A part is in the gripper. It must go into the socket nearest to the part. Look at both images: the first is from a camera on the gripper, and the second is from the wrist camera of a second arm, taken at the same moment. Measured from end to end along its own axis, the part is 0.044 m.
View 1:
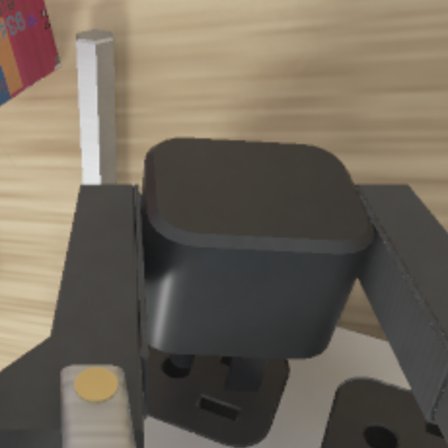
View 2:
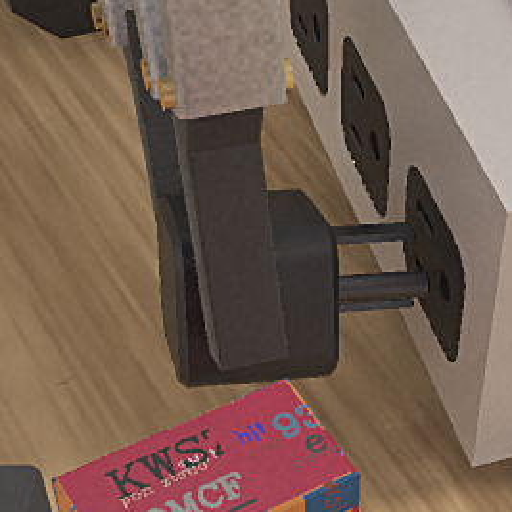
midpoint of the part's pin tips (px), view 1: [211, 361]
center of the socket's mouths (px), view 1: [204, 375]
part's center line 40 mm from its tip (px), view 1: [250, 205]
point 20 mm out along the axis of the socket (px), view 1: [212, 298]
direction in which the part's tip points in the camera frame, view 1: [-0.07, 0.77, 0.64]
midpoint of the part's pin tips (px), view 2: [418, 273]
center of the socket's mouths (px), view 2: [432, 264]
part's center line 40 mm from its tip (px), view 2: [192, 288]
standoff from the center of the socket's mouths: 2 mm
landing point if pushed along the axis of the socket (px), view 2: [430, 270]
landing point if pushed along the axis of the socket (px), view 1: [210, 369]
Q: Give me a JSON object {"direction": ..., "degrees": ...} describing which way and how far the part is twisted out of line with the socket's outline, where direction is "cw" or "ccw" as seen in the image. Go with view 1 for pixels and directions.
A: {"direction": "ccw", "degrees": 26}
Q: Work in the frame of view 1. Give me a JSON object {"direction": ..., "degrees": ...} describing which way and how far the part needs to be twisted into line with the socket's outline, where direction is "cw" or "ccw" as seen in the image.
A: {"direction": "cw", "degrees": 26}
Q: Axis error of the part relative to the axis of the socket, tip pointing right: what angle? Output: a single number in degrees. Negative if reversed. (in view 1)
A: -5
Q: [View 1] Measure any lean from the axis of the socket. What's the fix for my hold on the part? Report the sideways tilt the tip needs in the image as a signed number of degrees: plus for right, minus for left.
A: 5°
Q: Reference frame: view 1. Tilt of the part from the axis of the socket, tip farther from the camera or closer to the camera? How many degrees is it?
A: farther, 6°
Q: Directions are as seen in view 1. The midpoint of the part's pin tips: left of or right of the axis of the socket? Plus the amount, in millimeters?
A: right, 1 mm
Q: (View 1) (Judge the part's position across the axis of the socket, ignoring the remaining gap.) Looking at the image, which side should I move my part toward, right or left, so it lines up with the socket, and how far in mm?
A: Left, 1 mm
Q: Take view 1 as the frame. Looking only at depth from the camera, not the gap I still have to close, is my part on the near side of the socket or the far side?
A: It's on the far side.
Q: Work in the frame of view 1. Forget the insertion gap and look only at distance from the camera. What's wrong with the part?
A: Too far from the camera.
